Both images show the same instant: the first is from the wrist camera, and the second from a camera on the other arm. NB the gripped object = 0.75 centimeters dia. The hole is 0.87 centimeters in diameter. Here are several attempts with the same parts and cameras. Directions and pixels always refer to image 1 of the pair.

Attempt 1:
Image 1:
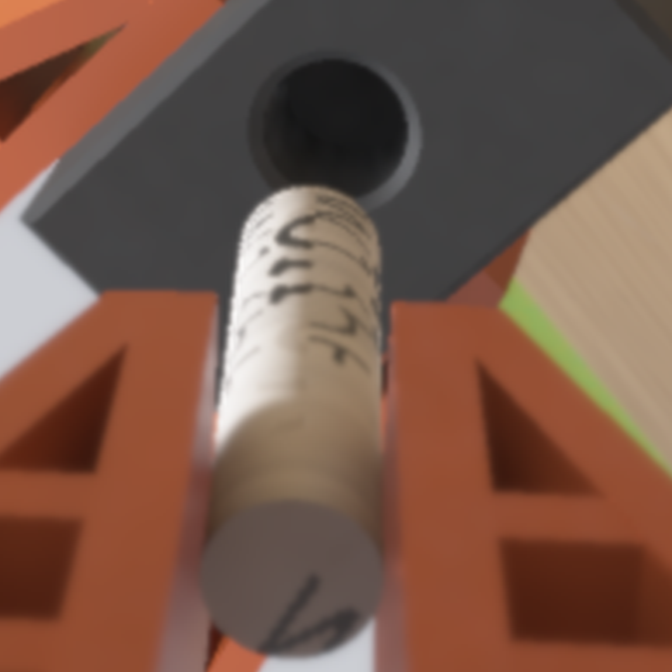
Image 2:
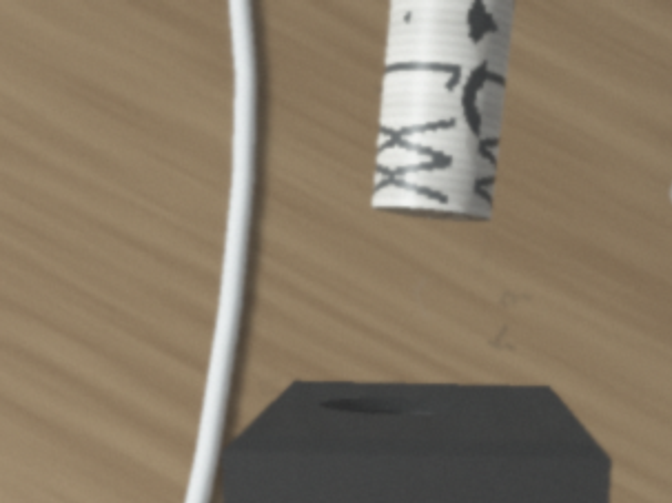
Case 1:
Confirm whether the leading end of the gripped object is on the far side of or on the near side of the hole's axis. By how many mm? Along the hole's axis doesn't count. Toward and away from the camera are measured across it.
2.6 mm to the far side
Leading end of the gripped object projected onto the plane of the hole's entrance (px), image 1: (335, 179)

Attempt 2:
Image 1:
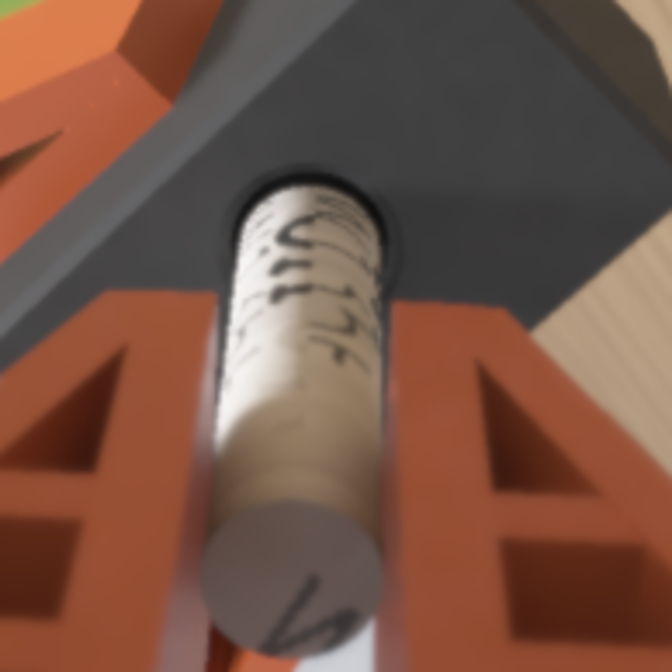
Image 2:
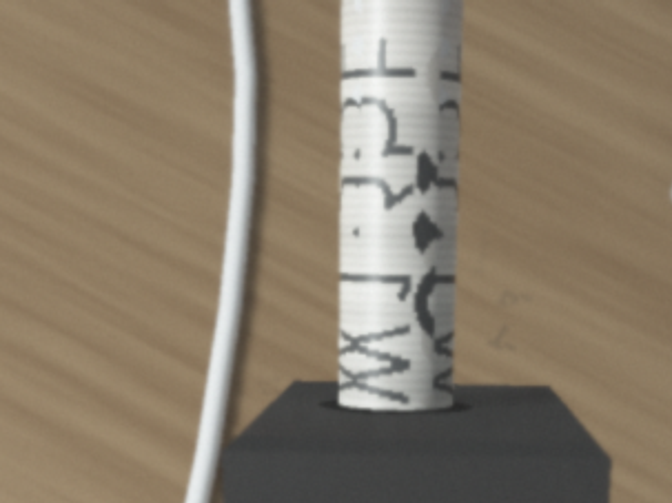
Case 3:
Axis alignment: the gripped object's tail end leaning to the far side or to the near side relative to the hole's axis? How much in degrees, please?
0°
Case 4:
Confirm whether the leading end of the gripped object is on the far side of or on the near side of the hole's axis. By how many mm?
0.0 mm
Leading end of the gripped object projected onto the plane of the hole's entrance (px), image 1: (310, 251)

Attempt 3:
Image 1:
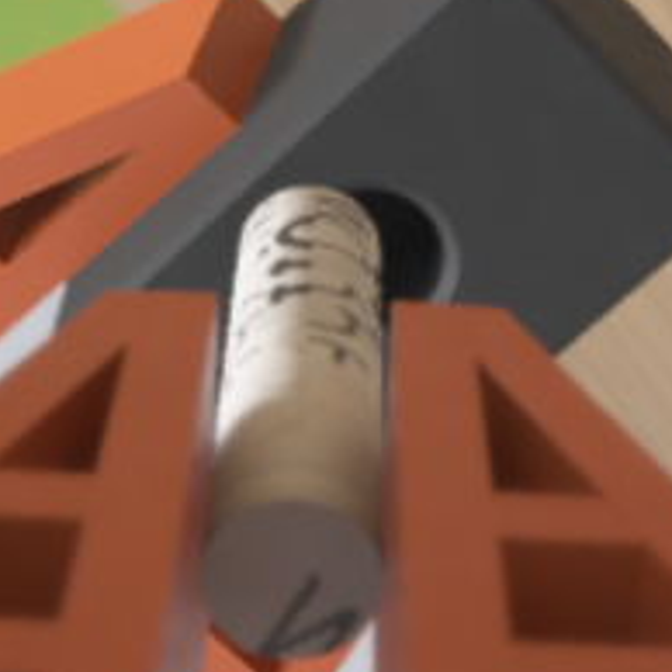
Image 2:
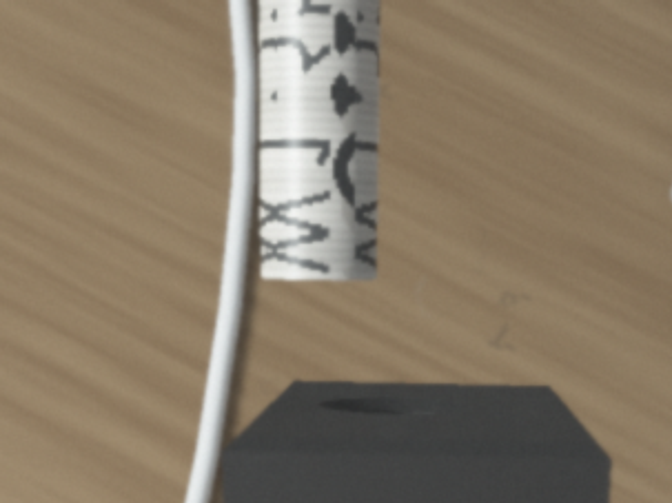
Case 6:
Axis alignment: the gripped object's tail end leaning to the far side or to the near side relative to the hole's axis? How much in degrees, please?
0°
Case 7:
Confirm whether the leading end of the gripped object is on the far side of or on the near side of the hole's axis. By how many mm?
3.8 mm to the near side
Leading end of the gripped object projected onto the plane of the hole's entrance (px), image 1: (312, 200)
